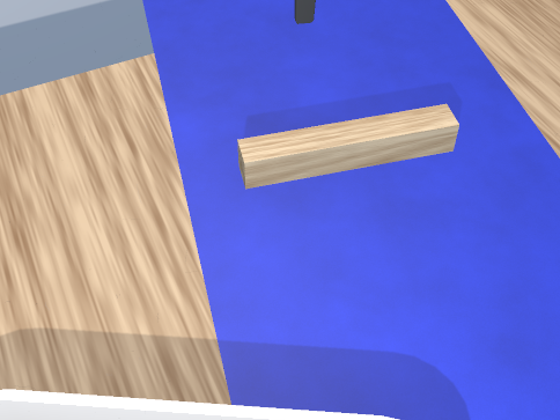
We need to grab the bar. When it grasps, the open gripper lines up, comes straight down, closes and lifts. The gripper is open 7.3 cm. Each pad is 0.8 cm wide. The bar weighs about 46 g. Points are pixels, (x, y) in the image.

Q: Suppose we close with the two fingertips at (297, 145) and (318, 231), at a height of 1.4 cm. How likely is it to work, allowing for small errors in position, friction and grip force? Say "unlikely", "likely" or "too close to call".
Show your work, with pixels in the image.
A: Way in: a finger hits the bar at (292, 132).
Answer: unlikely
